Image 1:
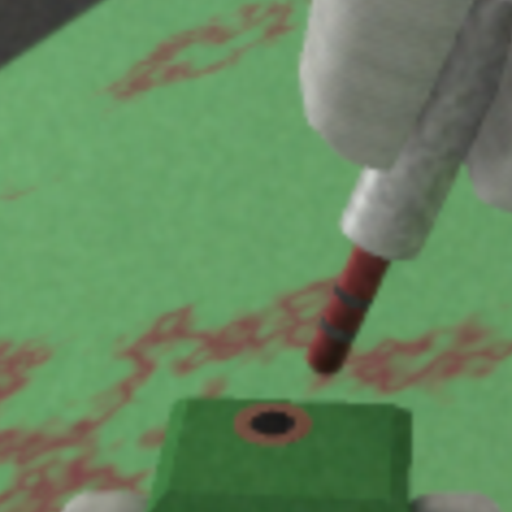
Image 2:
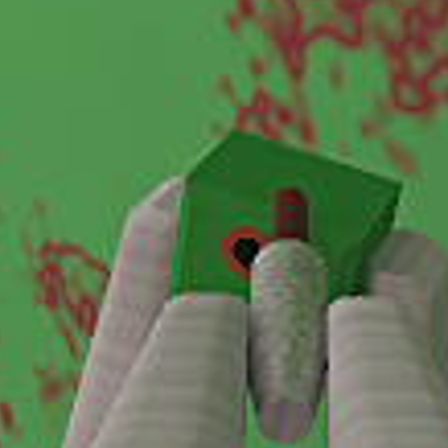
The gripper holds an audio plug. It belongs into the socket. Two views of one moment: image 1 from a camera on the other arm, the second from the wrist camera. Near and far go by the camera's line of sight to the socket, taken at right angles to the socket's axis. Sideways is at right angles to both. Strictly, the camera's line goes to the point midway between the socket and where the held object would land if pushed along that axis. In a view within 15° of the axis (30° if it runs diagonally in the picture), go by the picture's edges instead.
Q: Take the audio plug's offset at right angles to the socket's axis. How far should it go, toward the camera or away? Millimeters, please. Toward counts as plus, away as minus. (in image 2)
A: -9.3 mm
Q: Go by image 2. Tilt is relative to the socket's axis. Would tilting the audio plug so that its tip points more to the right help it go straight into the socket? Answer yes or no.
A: yes
